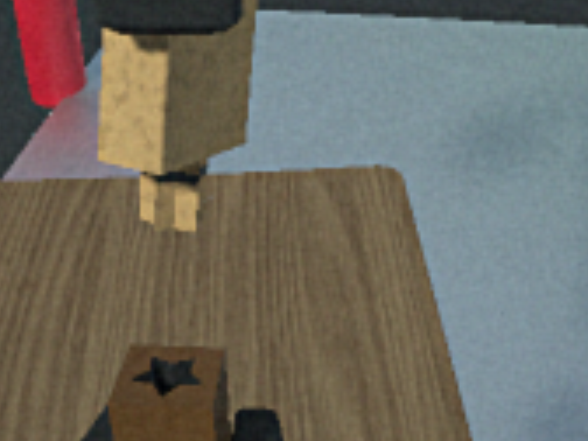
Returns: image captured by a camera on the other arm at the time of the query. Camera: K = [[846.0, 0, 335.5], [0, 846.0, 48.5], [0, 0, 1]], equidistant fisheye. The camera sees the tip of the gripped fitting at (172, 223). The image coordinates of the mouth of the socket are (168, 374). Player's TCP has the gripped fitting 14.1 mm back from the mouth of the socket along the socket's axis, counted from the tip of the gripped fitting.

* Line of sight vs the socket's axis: 55°
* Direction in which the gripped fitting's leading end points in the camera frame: [-0.09, 0.99, 0.11]
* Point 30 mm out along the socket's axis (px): (143, 95)
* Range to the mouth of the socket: 8.9 cm
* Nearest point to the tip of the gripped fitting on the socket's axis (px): (156, 255)
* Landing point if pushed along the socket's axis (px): (182, 337)

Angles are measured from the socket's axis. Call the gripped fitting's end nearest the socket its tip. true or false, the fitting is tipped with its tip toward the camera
true

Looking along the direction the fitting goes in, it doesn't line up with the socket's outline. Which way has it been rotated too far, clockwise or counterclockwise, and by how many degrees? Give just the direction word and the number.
clockwise 21

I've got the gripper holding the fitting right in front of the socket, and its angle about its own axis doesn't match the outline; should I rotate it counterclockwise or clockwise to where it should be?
Rotate it 21° counterclockwise.

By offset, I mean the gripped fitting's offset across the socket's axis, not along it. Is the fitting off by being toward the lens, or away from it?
Away from the lens, 7 mm.

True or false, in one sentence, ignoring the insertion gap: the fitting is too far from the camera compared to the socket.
True, it is too far from the camera.

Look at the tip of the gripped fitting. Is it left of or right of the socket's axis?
Right

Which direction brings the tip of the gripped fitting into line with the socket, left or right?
Left
